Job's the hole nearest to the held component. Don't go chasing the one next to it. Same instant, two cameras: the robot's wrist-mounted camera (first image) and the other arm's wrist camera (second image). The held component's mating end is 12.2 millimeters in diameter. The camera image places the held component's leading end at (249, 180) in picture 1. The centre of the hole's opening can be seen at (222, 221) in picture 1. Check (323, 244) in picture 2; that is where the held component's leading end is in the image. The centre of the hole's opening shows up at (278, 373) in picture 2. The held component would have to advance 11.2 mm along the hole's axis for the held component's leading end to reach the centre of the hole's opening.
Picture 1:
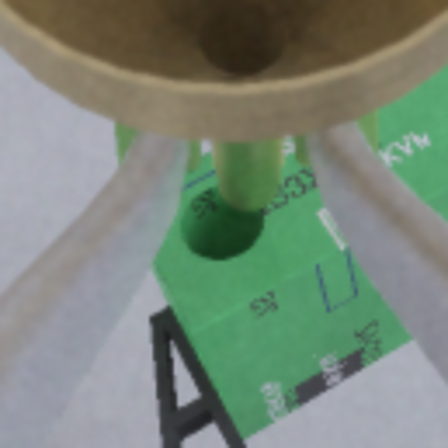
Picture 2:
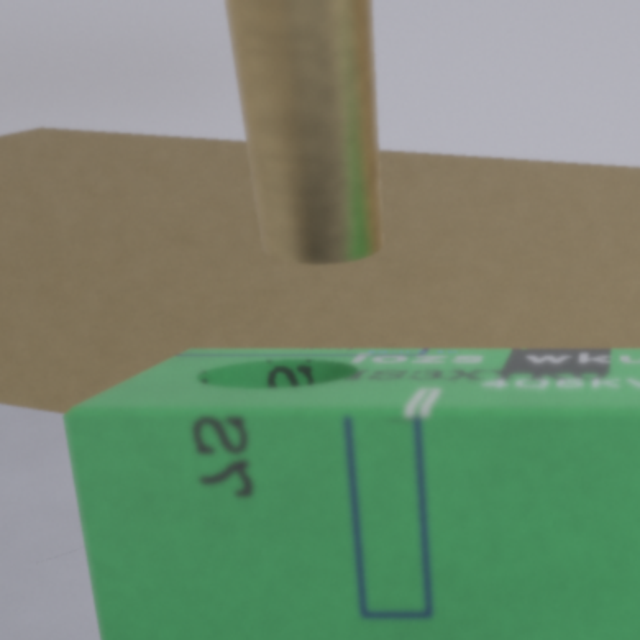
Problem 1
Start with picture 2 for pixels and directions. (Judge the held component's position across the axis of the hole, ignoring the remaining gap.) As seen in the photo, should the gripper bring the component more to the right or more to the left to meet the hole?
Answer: It should bring it more to the left.
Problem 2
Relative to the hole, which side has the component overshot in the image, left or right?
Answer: Right
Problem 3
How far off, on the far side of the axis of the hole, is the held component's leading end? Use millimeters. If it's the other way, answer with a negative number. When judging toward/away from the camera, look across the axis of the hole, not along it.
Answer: -4
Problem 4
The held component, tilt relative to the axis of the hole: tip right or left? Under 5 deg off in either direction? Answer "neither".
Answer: neither
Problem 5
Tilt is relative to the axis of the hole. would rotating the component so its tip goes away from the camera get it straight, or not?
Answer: no
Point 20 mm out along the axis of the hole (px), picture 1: (199, 155)
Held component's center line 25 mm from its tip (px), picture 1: (246, 114)
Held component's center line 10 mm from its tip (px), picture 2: (310, 118)
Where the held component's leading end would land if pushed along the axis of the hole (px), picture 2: (335, 378)
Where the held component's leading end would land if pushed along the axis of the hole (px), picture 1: (260, 217)
